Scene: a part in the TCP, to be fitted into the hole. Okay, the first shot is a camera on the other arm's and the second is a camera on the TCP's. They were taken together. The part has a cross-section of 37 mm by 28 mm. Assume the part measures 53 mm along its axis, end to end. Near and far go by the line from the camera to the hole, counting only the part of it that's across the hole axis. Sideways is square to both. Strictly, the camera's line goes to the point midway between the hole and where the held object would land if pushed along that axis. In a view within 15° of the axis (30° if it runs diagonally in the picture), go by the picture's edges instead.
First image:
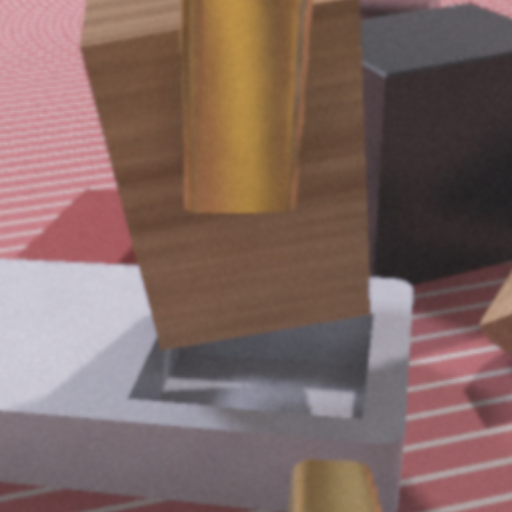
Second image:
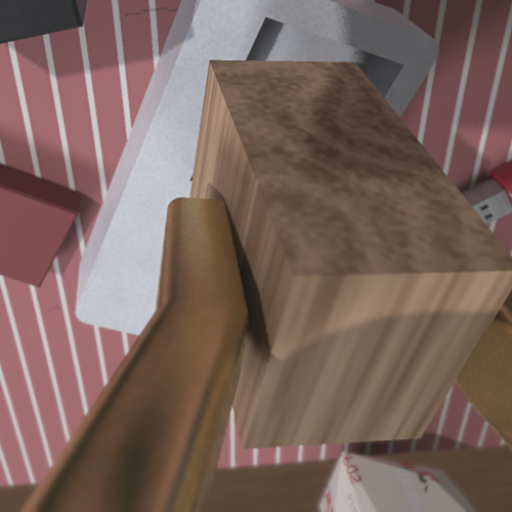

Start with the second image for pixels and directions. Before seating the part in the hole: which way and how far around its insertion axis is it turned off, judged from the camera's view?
counterclockwise 16°
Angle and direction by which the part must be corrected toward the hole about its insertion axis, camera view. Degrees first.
16° clockwise
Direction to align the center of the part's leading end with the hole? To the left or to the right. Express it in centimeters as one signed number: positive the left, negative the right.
-0.64
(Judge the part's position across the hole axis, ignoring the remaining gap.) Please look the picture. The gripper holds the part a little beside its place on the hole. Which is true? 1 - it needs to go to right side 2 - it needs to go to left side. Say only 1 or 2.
1
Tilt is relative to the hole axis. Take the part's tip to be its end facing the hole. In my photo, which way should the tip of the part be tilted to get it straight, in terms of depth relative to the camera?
Away from the camera
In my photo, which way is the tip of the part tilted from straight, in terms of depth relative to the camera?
Toward the camera
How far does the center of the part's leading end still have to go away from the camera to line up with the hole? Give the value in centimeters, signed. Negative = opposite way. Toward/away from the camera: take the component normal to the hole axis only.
0.51
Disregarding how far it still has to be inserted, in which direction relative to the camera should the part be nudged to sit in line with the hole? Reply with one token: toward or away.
away
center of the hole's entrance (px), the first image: (257, 354)
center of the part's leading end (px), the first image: (256, 286)
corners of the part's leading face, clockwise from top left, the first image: (157, 262), (340, 230), (370, 314), (160, 350)
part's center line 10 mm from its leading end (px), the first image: (249, 241)
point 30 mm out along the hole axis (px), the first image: (250, 205)
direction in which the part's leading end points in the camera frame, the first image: [0.15, 0.73, 0.67]
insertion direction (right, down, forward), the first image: [0.06, 0.78, 0.62]
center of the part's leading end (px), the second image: (265, 142)
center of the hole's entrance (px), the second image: (291, 125)
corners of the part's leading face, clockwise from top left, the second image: (209, 59), (354, 62), (310, 209), (187, 211)
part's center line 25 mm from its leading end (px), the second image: (303, 226)
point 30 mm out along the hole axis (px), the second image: (333, 206)
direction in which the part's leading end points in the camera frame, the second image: [-0.09, -0.58, 0.81]
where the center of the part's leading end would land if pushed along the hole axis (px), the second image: (255, 120)
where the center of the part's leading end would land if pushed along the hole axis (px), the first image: (258, 329)
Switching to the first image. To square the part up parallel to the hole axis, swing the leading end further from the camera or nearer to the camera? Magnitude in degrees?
4° nearer
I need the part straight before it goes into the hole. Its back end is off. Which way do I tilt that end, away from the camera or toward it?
Away from the camera.
